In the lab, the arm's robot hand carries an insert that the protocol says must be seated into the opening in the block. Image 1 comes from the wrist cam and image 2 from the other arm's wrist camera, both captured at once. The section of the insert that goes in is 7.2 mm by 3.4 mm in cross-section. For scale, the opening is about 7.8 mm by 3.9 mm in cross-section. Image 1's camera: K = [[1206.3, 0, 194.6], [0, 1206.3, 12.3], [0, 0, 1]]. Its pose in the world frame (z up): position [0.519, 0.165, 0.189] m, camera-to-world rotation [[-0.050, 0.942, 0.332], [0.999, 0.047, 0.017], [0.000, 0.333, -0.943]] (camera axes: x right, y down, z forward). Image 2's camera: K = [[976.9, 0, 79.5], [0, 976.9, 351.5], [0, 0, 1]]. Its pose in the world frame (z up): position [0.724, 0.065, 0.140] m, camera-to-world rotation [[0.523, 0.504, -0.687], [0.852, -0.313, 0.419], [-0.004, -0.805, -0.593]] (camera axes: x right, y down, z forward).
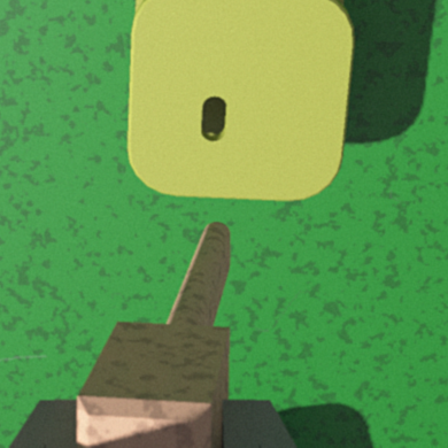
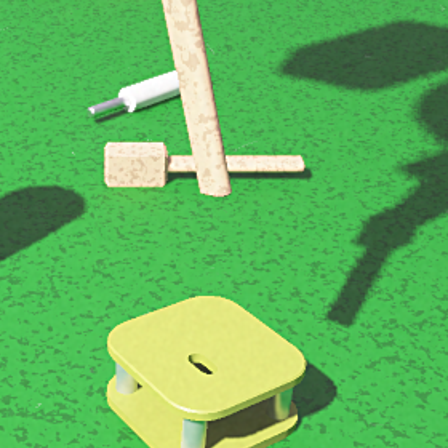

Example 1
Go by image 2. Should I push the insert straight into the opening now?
Not yet. Swing the insert's back end 15 degrees right and 7 degrees closer to the camera, pivoting on its tip. Twist it 3 degrees clockwise, as seen from its back end. Then push it straight in.
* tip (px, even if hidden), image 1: [217, 249]
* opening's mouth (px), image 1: [213, 119]
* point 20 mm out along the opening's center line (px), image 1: [216, 178]
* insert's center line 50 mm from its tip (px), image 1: [163, 407]
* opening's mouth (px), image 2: [202, 363]
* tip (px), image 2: [216, 193]
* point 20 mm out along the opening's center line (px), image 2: [209, 282]
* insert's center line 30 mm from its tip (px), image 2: [184, 30]
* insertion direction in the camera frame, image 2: [0.00, 0.81, 0.59]
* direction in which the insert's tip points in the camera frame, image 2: [0.24, 0.86, 0.44]
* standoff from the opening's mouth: 39.5 mm
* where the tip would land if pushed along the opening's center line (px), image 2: [201, 363]
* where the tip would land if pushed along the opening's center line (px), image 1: [212, 118]
